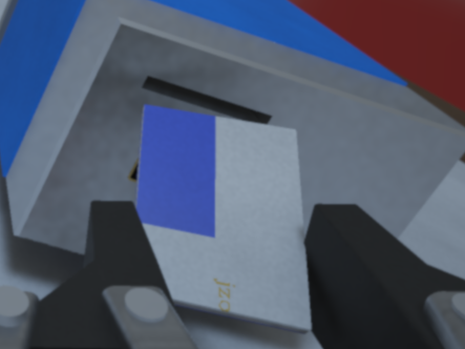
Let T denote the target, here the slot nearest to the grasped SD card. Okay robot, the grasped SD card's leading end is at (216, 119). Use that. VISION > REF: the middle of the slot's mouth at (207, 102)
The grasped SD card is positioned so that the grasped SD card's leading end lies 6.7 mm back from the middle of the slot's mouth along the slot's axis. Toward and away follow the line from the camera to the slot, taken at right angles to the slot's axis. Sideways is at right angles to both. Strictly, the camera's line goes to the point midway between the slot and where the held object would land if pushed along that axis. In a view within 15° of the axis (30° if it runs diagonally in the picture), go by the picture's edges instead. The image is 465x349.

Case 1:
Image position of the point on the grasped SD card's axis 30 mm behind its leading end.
(216, 298)
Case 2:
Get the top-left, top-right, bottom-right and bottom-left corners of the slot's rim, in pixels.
(147, 75), (272, 115), (265, 127), (141, 87)
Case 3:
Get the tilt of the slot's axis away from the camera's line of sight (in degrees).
34°
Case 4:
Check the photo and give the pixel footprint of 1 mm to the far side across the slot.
4.9
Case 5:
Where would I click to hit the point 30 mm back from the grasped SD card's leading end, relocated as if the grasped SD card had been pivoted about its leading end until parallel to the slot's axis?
(305, 236)
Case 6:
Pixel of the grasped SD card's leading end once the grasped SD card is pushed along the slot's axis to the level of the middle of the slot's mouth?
(202, 100)
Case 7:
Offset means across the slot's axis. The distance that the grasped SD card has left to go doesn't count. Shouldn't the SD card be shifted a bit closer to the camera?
No
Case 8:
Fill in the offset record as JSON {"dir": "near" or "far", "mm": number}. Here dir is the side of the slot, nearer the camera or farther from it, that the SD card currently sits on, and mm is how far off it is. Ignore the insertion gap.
{"dir": "near", "mm": 0.7}
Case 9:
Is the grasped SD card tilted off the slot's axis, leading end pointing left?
No
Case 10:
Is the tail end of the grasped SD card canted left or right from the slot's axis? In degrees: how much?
Left, 30°
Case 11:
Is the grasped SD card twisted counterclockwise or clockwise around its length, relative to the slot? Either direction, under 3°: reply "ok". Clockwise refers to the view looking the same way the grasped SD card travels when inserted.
Counterclockwise
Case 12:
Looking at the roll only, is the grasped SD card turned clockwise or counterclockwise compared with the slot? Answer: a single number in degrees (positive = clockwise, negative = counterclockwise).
-18
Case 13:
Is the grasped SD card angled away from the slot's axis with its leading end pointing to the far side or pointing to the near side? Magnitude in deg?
Near side, 16°
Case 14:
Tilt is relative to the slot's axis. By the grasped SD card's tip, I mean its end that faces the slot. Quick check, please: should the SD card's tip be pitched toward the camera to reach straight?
No
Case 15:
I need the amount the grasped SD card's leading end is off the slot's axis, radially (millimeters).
0.9 mm
